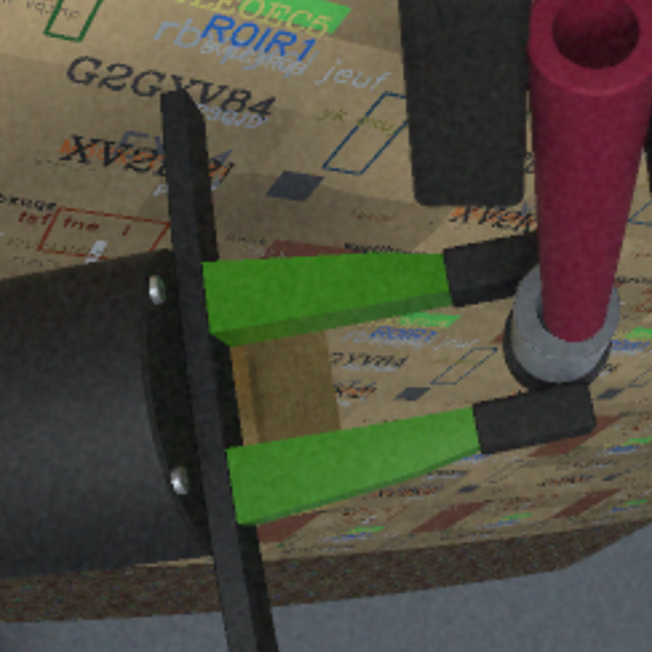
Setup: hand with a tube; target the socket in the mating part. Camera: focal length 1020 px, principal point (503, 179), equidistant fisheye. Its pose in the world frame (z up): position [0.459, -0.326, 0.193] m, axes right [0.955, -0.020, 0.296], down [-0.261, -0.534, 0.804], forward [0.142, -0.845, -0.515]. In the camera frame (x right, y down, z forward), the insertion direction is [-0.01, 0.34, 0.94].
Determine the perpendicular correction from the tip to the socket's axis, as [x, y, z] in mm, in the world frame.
[1.3, 0.9, -3.8]
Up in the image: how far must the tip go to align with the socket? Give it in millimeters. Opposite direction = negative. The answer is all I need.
+4
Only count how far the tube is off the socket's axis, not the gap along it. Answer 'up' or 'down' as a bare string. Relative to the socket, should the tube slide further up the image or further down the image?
up
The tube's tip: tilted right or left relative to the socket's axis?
right
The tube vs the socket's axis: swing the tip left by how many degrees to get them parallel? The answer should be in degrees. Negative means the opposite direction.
+3
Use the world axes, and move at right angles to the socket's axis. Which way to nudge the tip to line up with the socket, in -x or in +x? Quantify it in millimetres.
+x, 1 mm
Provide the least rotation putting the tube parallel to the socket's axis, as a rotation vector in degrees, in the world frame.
[1, 1, -3]
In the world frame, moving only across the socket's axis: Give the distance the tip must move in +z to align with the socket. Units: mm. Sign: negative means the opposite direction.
-4
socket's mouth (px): (567, 307)
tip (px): (574, 310)
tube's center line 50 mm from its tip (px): (582, 208)
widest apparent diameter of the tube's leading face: 64 px
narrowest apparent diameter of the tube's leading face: 62 px
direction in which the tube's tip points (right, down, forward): [0.05, 0.34, 0.94]
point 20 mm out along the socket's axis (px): (576, 277)
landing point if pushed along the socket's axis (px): (567, 331)
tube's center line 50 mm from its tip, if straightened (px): (610, 206)
